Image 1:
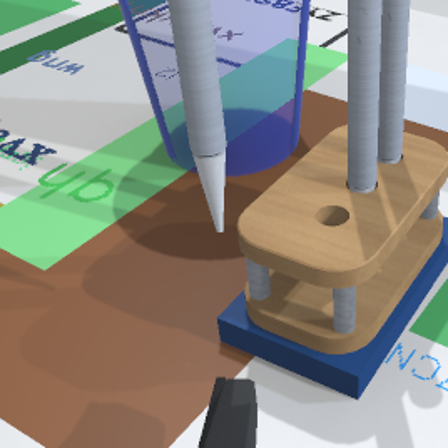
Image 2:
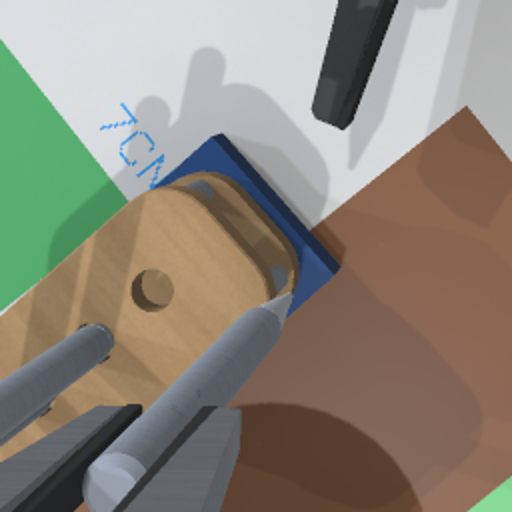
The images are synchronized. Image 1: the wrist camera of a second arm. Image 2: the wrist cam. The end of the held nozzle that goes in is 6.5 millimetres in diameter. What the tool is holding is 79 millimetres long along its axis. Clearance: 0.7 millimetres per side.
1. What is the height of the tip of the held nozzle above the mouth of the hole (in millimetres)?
2.2 mm
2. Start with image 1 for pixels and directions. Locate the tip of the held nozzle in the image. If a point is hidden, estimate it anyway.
(219, 230)
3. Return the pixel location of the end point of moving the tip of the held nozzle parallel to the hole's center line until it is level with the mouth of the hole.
(220, 238)
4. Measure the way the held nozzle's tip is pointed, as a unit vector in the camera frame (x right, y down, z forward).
[-0.02, 0.80, 0.60]
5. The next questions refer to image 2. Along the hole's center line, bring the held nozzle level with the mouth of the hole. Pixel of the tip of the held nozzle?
(291, 293)
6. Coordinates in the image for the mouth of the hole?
(152, 290)
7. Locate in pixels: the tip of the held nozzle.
(289, 296)
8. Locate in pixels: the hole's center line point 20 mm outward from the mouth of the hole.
(107, 320)
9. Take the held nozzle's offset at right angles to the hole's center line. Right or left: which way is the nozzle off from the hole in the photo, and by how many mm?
Right, 25.3 mm
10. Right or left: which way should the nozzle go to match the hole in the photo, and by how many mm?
Left, 25.3 mm
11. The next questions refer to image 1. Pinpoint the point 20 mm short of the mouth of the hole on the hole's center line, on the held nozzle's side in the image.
(331, 139)
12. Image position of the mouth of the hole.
(332, 215)
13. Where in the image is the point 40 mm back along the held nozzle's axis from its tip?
(196, 57)
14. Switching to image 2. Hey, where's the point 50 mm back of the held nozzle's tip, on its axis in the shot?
(202, 392)
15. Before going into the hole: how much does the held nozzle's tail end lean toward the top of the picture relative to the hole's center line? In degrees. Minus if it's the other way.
0
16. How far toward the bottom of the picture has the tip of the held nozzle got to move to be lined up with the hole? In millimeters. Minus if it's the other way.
-0.3
